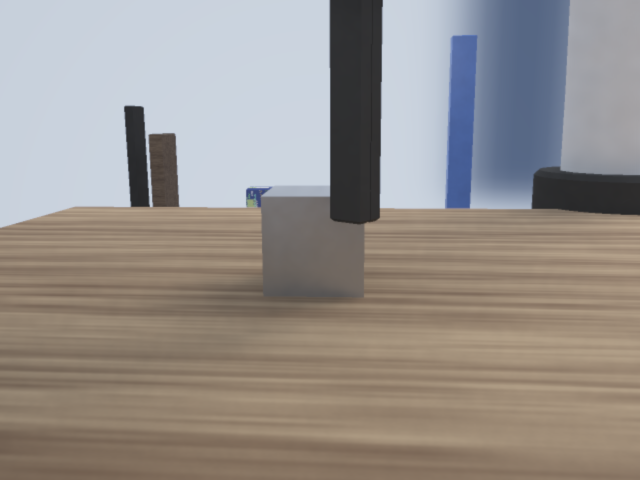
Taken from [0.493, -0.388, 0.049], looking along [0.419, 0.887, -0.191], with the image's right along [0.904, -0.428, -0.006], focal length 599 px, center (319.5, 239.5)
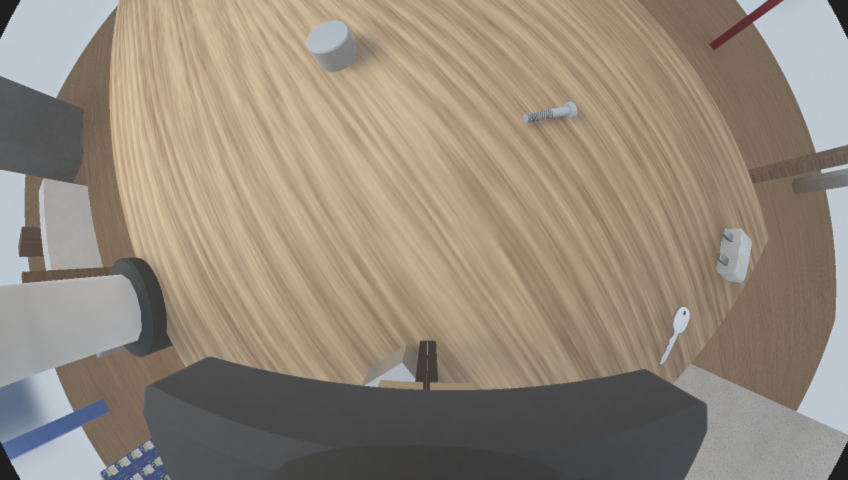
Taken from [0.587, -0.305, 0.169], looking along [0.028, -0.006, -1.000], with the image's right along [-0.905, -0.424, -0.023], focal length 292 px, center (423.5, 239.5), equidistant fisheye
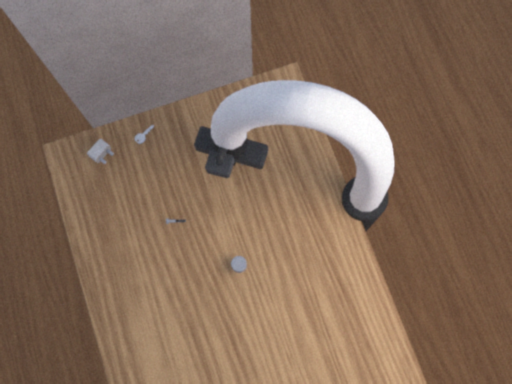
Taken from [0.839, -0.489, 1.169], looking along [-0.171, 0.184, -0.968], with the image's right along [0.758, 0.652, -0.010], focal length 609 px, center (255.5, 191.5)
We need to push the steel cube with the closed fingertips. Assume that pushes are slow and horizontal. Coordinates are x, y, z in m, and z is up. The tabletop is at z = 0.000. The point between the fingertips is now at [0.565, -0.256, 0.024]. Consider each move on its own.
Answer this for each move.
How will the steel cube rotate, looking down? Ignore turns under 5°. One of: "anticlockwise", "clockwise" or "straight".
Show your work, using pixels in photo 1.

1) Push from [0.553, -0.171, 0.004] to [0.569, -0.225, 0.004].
Center of mass: [316, 237]
Path: [216, 244] to [317, 270]
Looking along the push, its line passes 0.001 m left of the center of mass.
That leaves almost no lever to turn it.
Answer: straight

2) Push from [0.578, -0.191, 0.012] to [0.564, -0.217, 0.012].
Center of mass: [316, 237]
Path: [300, 225] to [291, 241]
Looking along the push, its line passes 0.008 m right of the center of mass.
Pushing on the right turns it counterclockwise.
Answer: anticlockwise

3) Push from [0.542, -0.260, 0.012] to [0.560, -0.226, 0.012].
Center of mass: [316, 237]
Path: [273, 283] to [291, 249]
Looking along the push, its line passes 0.007 m left of the center of mass.
Pushing on the left turns it clockwise.
Answer: clockwise
